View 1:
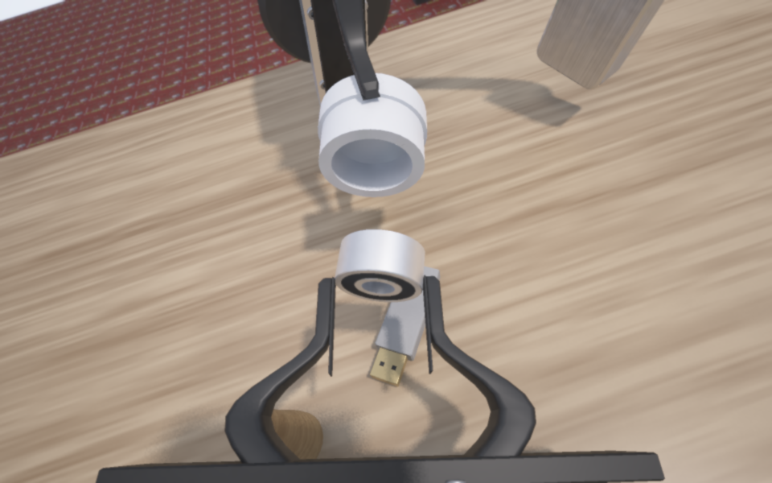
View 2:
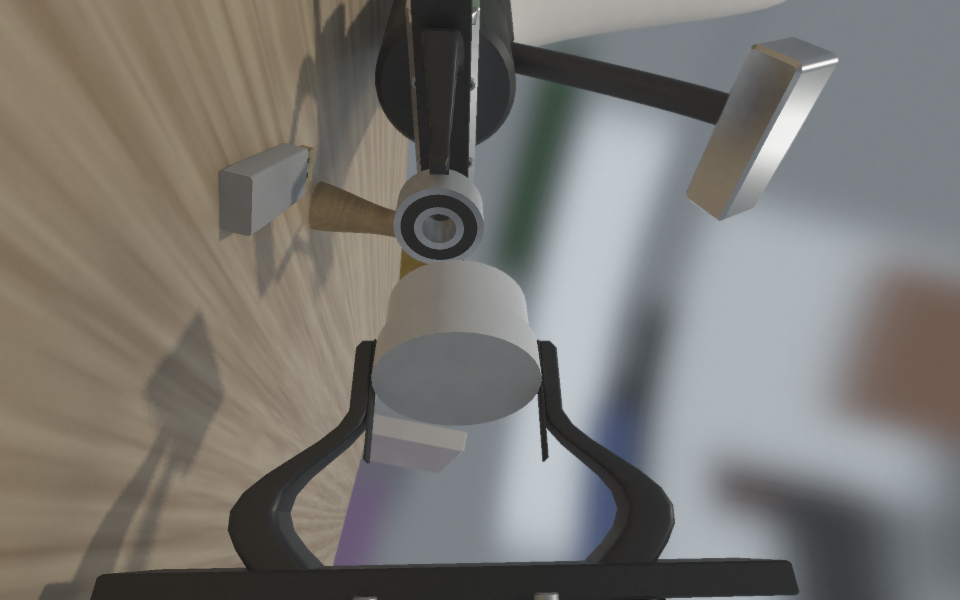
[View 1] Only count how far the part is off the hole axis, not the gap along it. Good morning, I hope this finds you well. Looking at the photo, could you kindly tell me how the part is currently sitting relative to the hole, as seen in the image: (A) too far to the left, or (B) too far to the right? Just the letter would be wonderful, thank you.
B

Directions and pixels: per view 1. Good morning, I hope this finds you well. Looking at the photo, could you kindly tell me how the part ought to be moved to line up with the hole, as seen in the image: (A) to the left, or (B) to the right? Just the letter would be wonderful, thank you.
A

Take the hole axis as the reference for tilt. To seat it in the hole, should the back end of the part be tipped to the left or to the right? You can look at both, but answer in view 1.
right

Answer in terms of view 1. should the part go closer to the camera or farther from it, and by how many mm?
closer to the camera, 6 mm

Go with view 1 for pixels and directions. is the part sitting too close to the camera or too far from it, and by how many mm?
too far from the camera, 6 mm
